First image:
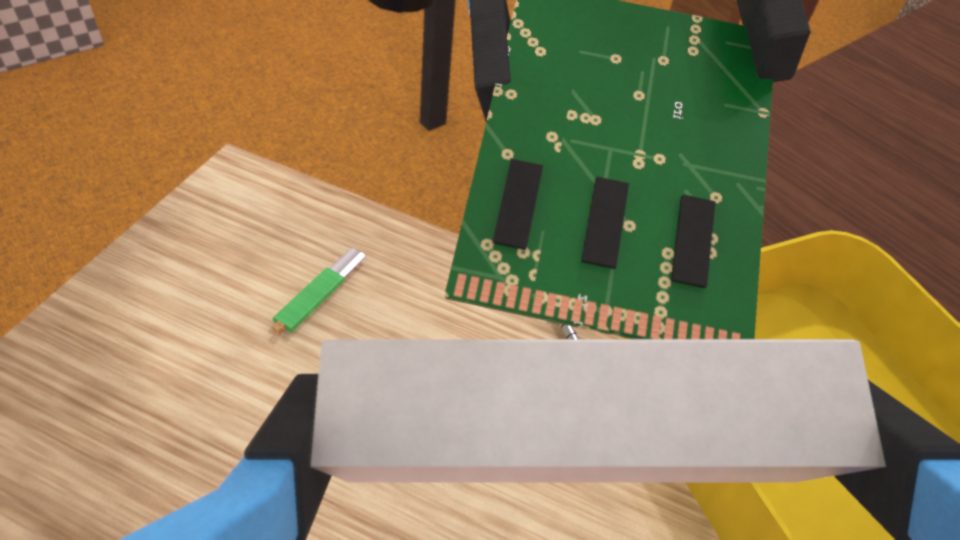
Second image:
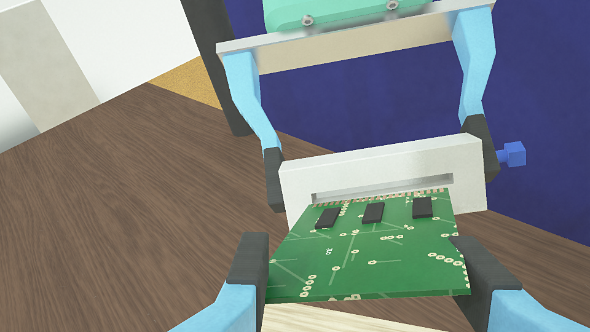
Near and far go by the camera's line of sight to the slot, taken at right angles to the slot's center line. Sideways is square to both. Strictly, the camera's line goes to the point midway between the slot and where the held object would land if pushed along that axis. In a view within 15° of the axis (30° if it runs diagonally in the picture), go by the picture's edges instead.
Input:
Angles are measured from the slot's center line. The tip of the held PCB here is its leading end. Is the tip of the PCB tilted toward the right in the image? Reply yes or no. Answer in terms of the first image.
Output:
no
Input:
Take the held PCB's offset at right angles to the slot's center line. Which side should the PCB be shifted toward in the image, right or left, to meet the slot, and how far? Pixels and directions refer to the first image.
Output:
Left, 3 mm
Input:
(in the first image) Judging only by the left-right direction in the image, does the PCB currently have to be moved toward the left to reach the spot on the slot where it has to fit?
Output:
Yes
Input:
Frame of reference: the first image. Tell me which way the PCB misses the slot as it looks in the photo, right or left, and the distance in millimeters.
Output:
Right, 3 millimeters
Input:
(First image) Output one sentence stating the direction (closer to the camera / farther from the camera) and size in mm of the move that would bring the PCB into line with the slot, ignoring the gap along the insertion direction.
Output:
Move it 2 mm closer to the camera.
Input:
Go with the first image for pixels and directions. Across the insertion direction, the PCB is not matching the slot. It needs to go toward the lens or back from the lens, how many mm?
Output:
Toward the lens, 2 mm.
